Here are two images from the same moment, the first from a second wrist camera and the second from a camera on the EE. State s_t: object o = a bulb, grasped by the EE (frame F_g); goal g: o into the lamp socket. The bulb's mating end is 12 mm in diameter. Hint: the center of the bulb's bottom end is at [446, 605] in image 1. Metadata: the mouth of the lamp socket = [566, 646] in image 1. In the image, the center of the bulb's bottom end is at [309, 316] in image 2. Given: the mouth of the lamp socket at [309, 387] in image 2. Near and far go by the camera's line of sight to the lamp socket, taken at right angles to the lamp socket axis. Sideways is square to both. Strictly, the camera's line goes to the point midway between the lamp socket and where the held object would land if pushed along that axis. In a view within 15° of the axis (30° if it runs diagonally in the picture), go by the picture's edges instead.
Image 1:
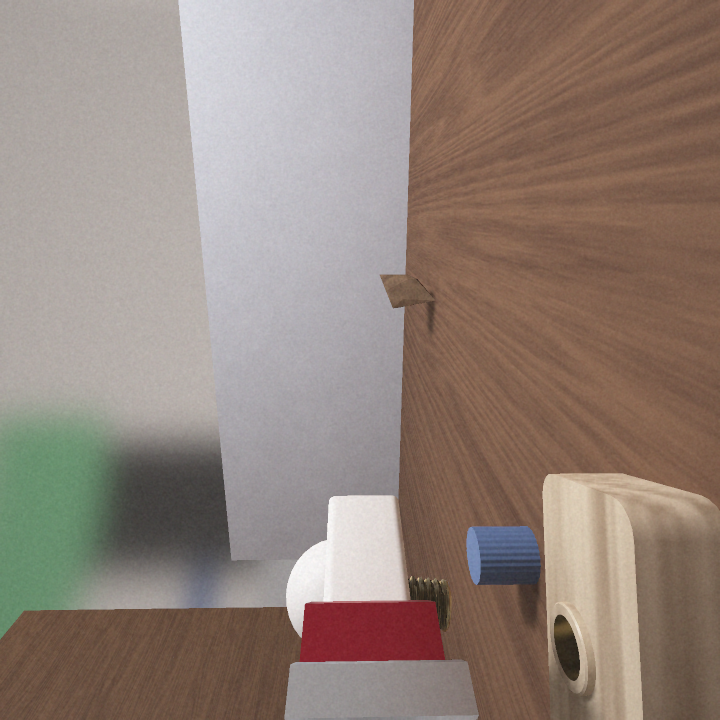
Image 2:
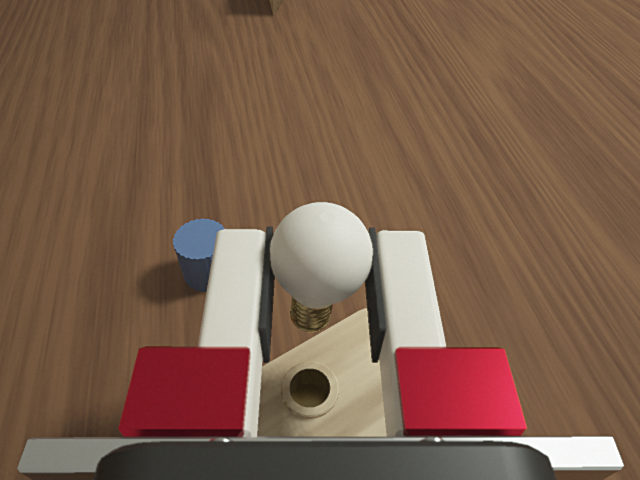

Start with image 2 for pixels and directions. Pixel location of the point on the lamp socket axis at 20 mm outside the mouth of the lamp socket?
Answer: [310, 358]

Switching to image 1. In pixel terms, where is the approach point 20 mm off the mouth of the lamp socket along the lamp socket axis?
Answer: [479, 648]

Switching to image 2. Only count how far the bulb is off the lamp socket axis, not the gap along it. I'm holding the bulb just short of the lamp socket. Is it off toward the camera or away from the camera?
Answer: It's off away from the camera.

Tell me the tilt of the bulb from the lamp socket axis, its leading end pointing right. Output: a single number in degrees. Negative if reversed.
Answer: -6

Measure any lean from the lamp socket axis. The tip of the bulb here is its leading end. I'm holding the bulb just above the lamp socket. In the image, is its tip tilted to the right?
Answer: No

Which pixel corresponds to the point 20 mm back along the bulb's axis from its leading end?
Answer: [317, 271]

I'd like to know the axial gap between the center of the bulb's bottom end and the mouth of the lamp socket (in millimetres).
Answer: 26

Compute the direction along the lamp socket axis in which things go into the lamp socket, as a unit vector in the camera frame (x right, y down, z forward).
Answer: [-0.02, 0.64, 0.76]

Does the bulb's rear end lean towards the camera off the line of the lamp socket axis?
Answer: no

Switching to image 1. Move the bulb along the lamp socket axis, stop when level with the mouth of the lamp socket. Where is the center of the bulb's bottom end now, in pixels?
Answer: [548, 604]

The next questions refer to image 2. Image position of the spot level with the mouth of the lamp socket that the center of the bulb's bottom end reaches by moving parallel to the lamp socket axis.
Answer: [309, 356]

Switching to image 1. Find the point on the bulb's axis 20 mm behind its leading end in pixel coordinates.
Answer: [366, 596]

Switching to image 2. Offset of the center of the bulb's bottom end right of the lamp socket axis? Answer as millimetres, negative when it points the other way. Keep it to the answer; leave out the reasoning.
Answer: 0

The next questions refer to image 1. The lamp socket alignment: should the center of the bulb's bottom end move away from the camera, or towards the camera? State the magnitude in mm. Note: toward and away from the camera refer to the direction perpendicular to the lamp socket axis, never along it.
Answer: 6 mm towards

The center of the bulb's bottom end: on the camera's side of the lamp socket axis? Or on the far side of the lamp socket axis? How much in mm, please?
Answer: 6 mm to the far side
